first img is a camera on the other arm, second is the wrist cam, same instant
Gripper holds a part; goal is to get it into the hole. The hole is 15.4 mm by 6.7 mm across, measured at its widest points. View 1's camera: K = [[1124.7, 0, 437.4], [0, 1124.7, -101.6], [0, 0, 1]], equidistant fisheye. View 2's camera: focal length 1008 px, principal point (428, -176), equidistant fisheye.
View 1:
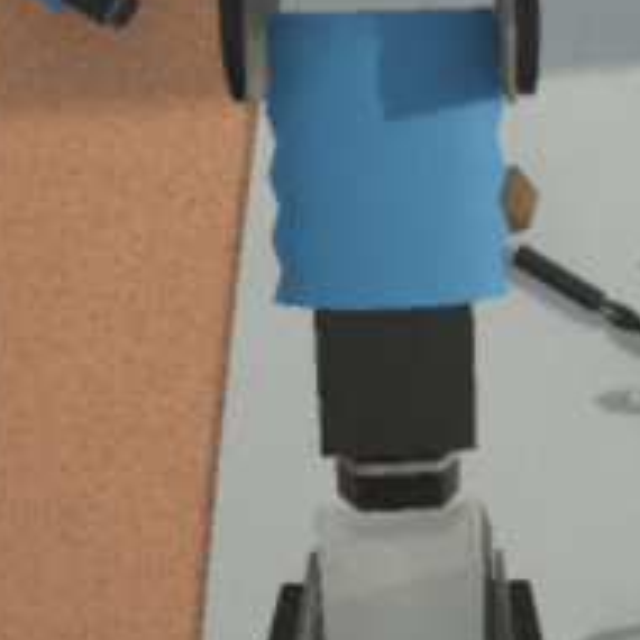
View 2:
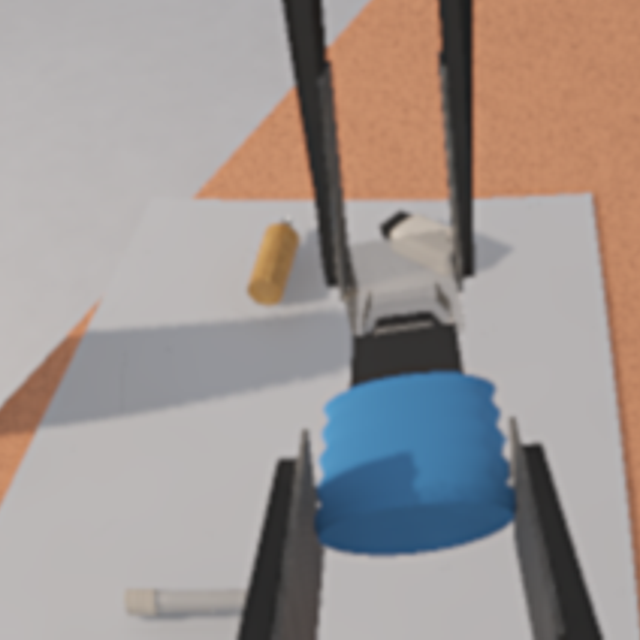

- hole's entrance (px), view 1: (401, 521)
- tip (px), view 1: (400, 502)
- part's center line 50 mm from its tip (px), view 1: (383, 56)
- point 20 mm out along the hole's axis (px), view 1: (394, 355)
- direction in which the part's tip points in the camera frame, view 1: [0.03, 0.99, -0.10]
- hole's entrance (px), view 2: (405, 316)
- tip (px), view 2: (406, 325)
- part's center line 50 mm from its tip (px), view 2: (414, 506)
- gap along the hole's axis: 2.1 mm
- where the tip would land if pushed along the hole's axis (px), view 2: (406, 320)
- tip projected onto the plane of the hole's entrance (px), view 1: (401, 518)
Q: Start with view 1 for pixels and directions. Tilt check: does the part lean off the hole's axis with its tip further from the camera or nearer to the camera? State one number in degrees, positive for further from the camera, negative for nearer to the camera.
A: 0
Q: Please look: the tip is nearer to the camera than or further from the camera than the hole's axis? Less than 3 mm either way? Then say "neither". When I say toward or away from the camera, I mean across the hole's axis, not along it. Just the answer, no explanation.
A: neither
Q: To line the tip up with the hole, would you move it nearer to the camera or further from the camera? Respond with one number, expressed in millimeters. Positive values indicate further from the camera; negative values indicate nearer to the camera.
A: -0.7
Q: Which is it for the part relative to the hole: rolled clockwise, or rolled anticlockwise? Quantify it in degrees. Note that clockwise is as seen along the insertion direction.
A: clockwise, 2°
